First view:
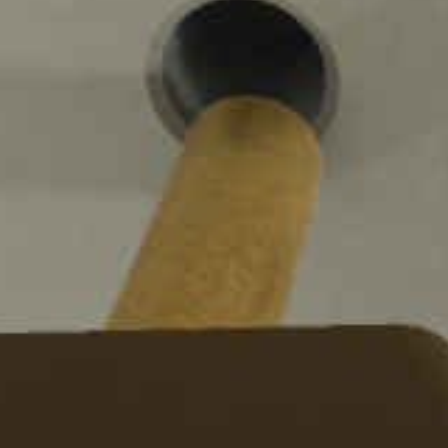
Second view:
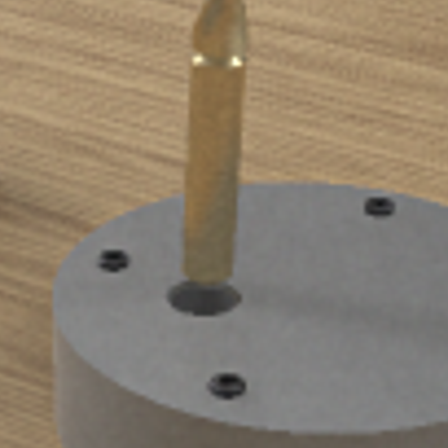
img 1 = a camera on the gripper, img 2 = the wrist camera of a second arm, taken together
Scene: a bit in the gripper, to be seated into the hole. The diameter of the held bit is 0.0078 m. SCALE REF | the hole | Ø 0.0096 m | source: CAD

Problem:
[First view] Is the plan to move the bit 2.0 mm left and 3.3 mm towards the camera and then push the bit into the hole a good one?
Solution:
Yes. It's already straight, so go ahead.
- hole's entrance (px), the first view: [241, 80]
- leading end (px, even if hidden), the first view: [255, 153]
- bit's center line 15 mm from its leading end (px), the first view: [211, 280]
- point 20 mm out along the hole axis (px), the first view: [187, 243]
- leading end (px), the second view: [206, 274]
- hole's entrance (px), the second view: [203, 297]
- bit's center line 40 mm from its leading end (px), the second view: [221, 13]
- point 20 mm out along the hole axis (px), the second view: [206, 172]
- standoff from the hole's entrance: 1.7 mm
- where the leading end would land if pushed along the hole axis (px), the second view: [206, 285]
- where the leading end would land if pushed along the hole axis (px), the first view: [259, 140]
